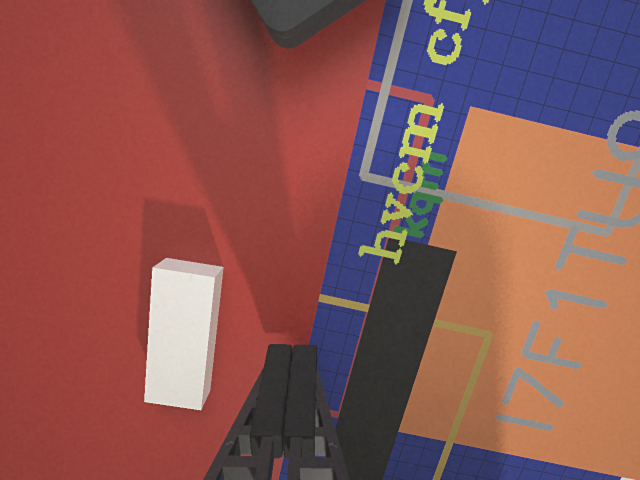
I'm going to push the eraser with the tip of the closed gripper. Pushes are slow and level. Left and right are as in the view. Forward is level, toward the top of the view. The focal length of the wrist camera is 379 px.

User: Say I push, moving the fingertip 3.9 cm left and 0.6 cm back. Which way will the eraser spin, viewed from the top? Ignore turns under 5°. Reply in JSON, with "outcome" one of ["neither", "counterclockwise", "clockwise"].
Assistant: {"outcome": "clockwise"}

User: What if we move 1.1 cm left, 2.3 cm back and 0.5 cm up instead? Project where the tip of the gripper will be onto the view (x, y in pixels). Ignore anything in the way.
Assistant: [261, 420]
